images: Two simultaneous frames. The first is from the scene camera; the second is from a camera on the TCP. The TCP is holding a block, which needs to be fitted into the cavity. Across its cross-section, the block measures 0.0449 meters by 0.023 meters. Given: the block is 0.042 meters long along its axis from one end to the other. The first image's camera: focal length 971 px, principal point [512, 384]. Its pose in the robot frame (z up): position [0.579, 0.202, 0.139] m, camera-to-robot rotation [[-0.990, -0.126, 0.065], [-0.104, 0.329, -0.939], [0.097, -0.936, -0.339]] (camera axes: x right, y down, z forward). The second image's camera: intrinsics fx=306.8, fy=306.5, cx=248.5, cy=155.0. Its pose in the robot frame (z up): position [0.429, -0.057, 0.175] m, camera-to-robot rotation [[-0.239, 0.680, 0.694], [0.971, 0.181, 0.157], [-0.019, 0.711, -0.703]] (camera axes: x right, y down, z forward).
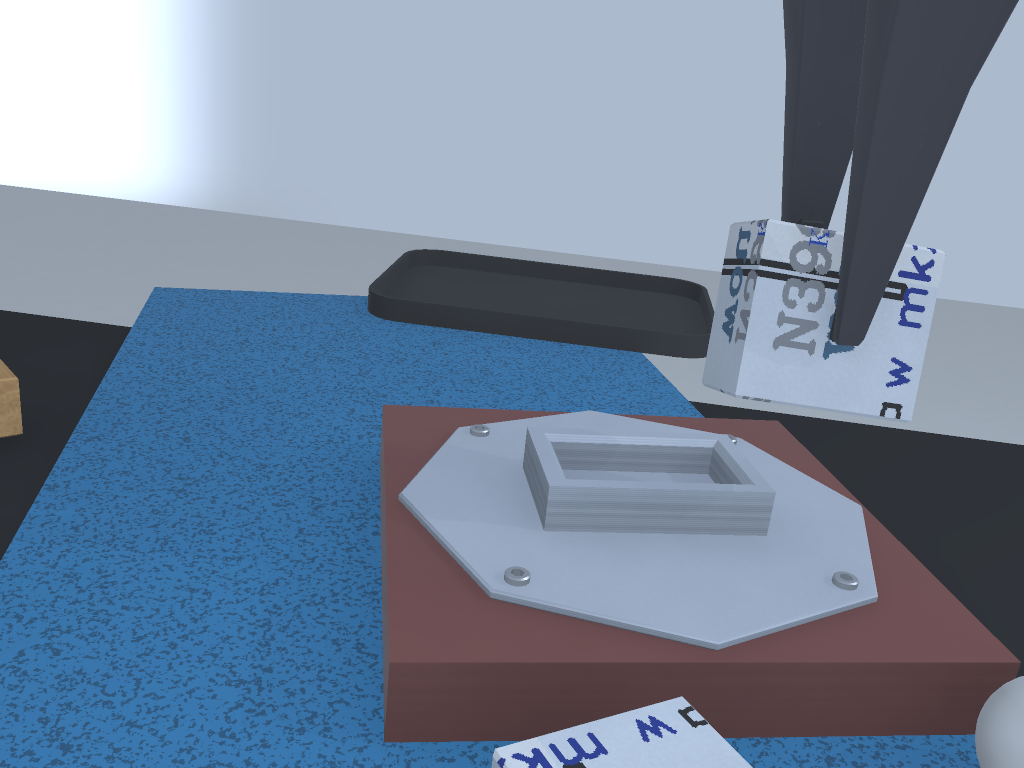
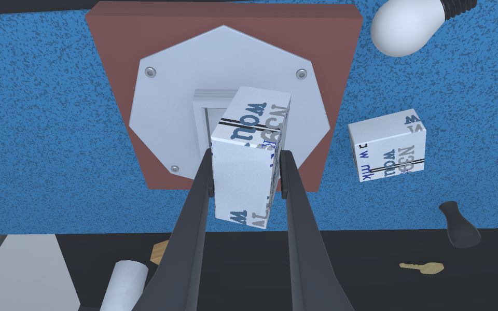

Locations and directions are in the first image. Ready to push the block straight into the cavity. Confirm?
Not yet. Swing the block's back end 14° nearer to the camera, pivoting on its leading end. Move the block 36.4 mm to the left and 6.4 mm further from the camera. Then push it straight in.
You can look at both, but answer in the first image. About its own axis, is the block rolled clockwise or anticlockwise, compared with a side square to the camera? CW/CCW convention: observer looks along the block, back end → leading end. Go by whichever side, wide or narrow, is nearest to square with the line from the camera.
Anticlockwise
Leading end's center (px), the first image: [802, 404]
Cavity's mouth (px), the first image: [645, 458]
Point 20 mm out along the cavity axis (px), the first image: [656, 388]
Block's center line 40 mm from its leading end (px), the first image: [833, 242]
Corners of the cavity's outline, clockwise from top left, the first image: [551, 435], [714, 441], [745, 481], [568, 476]
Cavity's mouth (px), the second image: [228, 141]
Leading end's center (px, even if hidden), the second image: [263, 129]
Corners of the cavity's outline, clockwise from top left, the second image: [204, 110], [249, 110], [249, 167], [211, 166]
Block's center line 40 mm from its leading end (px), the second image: [241, 186]
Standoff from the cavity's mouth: 25.0 mm
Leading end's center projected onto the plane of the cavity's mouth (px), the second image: [262, 100]
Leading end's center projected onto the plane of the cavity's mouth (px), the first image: [783, 495]
